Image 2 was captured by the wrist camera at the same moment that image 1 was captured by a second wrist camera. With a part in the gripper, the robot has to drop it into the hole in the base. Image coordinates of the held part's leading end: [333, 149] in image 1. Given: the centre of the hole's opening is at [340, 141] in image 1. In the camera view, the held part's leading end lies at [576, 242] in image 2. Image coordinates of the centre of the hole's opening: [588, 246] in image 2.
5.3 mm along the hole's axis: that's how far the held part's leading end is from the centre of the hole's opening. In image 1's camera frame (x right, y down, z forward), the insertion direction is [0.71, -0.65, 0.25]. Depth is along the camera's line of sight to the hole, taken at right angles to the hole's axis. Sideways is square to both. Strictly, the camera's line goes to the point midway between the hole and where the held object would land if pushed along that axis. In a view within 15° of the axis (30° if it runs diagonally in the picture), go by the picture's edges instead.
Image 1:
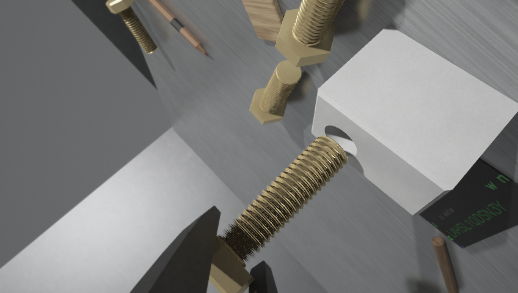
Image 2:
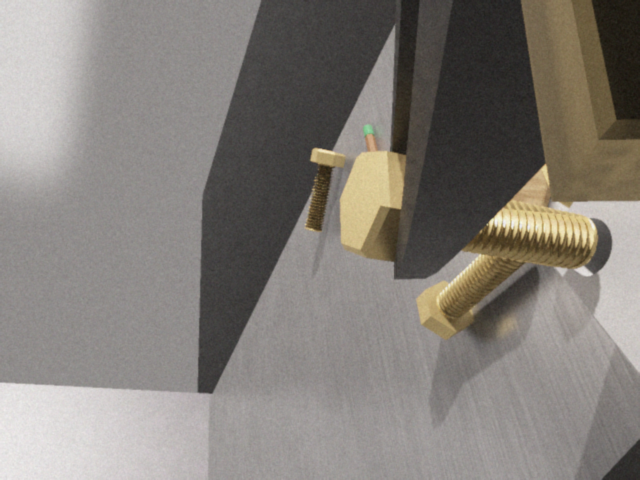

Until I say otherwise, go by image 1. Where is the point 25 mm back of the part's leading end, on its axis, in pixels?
[290, 191]
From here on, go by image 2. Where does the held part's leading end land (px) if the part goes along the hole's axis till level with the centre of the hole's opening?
[591, 245]
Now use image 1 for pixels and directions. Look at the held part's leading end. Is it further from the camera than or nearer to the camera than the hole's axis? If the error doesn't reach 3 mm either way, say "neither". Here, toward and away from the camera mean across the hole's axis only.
neither
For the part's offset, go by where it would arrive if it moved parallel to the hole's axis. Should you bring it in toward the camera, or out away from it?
Out away from it
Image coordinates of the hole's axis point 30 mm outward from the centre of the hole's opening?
[290, 191]
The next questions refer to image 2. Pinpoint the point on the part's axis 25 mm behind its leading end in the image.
[504, 229]
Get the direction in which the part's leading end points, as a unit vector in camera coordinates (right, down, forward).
[0.93, 0.14, 0.35]
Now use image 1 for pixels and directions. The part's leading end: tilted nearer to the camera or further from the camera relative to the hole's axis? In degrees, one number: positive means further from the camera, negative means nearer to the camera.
0
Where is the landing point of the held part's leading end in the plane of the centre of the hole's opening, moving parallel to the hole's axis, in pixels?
[341, 140]
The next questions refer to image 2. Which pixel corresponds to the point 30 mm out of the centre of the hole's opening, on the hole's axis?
[502, 230]
